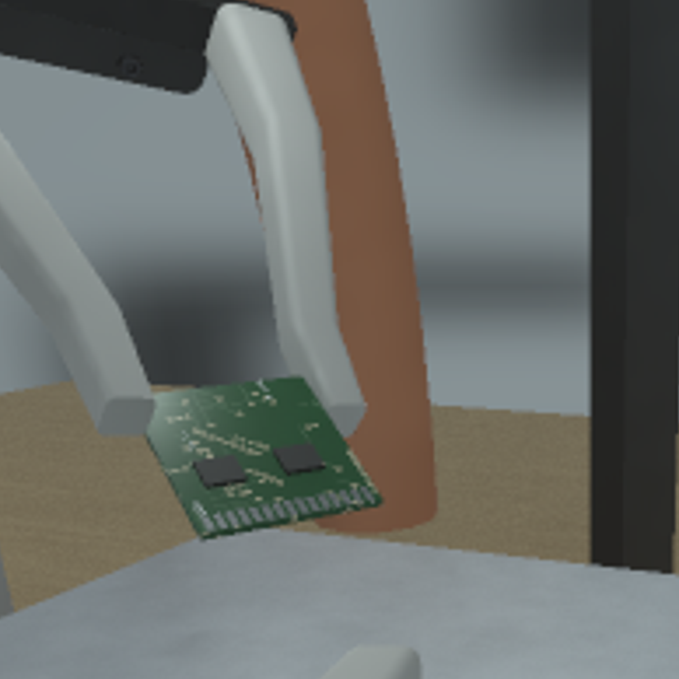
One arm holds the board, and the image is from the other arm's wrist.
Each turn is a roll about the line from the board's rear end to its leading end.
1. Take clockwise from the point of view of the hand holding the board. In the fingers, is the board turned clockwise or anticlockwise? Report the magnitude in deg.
11° clockwise
